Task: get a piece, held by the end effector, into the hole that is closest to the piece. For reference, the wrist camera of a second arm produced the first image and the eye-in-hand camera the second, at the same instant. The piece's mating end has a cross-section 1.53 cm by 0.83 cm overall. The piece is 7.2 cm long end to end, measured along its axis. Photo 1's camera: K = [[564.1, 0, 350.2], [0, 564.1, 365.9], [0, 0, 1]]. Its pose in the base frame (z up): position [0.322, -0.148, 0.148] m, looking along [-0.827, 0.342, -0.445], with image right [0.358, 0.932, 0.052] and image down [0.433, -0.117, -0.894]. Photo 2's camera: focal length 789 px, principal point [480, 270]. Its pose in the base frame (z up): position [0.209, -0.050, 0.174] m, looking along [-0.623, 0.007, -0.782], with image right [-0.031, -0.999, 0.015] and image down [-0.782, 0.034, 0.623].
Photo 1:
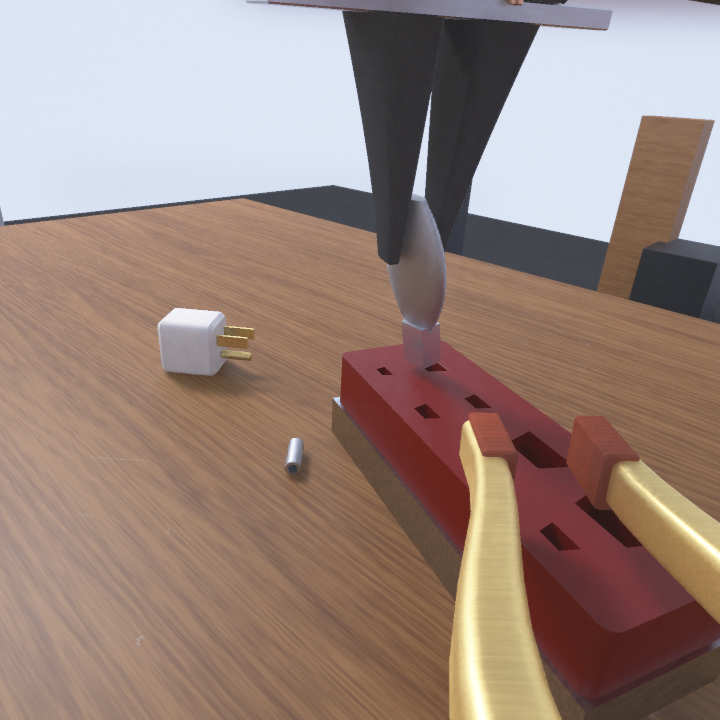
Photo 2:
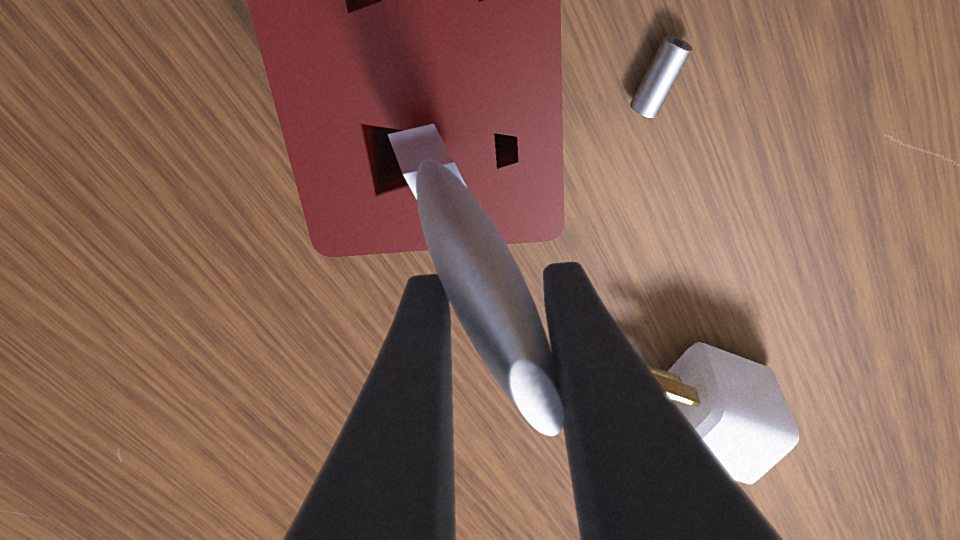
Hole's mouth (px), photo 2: [391, 159]
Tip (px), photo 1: [420, 361]
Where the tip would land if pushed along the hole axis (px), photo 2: [424, 143]
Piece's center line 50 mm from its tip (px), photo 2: [490, 296]

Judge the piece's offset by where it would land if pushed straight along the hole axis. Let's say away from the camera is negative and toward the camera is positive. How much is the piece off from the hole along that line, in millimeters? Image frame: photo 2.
+4.4 mm

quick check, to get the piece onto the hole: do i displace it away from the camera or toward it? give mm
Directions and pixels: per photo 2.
away from the camera, 4.4 mm
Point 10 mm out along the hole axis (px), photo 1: [432, 343]

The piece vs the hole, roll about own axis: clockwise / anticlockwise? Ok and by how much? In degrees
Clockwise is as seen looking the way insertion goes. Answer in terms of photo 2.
Anticlockwise, 17.8 degrees

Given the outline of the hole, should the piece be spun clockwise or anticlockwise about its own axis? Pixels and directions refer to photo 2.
Clockwise
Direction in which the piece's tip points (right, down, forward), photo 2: [-0.24, -0.50, 0.83]
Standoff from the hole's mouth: 3.8 mm
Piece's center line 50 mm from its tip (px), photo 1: [414, 253]
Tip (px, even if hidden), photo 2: [423, 153]
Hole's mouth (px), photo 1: [430, 364]
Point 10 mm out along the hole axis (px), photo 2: [387, 187]
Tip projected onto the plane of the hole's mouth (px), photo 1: [419, 369]

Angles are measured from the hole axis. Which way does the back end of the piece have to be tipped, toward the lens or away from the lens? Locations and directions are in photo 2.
Away from the lens
